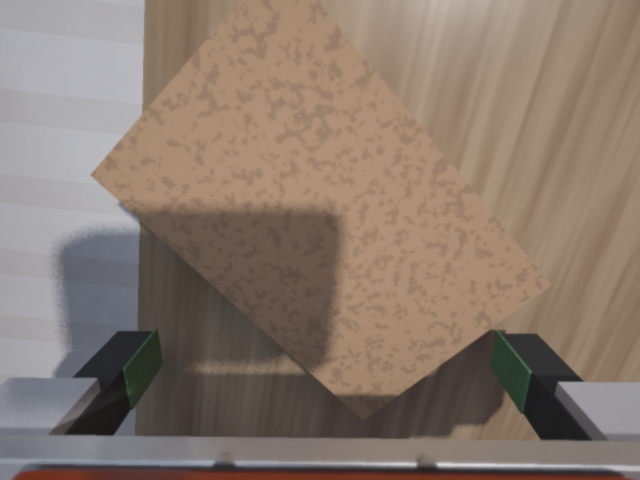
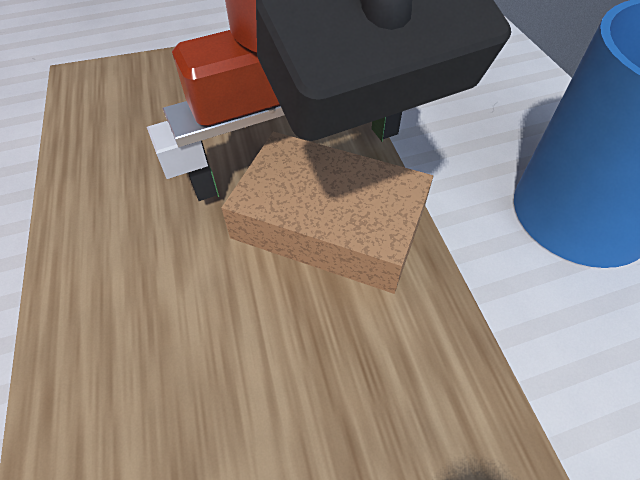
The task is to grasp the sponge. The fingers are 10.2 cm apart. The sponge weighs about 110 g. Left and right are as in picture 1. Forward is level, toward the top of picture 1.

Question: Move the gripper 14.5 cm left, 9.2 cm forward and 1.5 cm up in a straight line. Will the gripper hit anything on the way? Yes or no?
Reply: Yes
